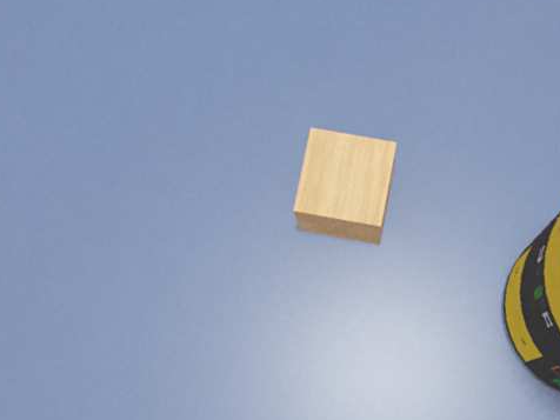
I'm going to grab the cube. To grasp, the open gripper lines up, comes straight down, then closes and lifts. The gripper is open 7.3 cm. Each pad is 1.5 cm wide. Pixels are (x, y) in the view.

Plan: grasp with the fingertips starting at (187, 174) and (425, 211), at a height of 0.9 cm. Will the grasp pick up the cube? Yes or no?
Yes
